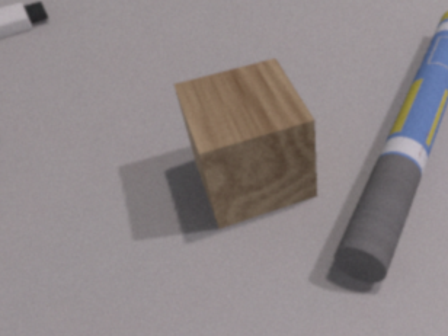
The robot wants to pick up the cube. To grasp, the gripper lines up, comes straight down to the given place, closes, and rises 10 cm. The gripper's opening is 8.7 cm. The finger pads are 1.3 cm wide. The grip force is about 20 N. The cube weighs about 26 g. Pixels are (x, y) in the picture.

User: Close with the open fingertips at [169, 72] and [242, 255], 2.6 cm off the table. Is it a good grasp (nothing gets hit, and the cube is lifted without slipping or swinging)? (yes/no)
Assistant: yes
